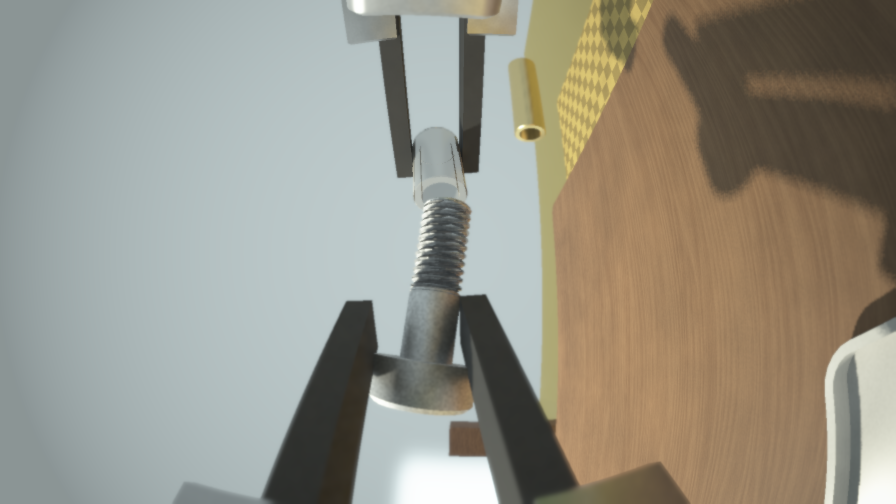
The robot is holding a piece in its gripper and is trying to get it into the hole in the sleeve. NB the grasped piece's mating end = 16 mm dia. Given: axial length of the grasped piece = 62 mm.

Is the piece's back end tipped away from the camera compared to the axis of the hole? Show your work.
If it were straight, the piece would be seen about 47° from end-on
It's seen about 65° from end-on
Its back end leans 65 - 47 = 18° away from the camera, so its tip points towards the camera
Answer: Yes
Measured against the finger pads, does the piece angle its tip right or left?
Right
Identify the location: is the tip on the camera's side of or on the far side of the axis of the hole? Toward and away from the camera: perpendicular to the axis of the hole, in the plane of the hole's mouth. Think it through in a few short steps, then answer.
Tip at (447, 207), hole at (440, 196)
Gap along the axis ≈ 27.1 mm
Pushed straight in, it lands at (442, 156)
Its miss has a component of 39.8 px towards the camera
Scale that way ≈ 1.83 px/mm
Offset = 39.8 / 1.83 = 21.7 mm
Answer: Camera's side
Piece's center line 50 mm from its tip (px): (425, 364)
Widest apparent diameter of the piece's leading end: 44 px
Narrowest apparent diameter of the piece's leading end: 19 px
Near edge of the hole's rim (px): (438, 182)
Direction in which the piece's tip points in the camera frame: [0.13, -0.95, 0.30]
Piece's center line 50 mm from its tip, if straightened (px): (464, 358)
